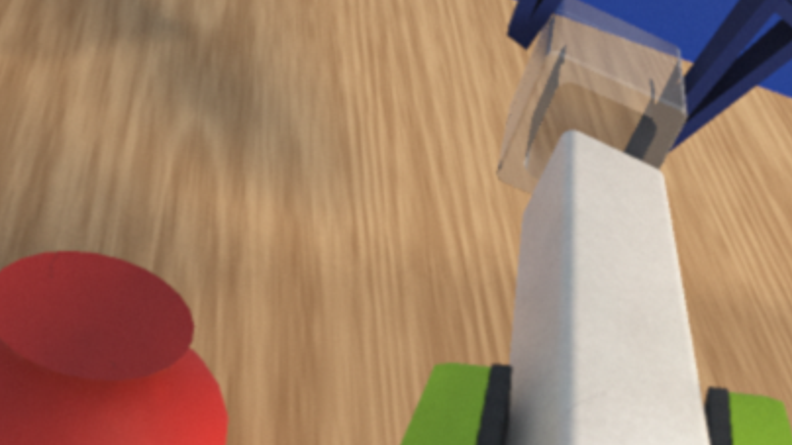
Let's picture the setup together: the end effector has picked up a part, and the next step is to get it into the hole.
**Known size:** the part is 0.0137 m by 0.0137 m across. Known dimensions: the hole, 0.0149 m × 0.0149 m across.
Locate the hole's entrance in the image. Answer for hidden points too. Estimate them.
(589, 146)
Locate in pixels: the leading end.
(592, 196)
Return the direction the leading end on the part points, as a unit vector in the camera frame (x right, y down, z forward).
[-0.02, -0.58, 0.82]
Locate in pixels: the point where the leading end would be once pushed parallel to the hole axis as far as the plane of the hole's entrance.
(595, 127)
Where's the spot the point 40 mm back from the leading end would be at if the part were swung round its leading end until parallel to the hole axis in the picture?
(583, 394)
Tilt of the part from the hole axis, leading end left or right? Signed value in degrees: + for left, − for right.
2
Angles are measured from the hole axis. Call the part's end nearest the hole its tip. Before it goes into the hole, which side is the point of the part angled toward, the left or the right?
It's angled toward the left.
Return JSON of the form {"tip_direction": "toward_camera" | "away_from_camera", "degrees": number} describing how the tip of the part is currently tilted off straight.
{"tip_direction": "away_from_camera", "degrees": 4}
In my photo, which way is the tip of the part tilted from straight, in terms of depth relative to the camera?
Away from the camera
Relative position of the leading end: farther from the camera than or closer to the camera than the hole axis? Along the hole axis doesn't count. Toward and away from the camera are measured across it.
closer
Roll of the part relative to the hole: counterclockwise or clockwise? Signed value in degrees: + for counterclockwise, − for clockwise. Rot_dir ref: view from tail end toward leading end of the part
-2
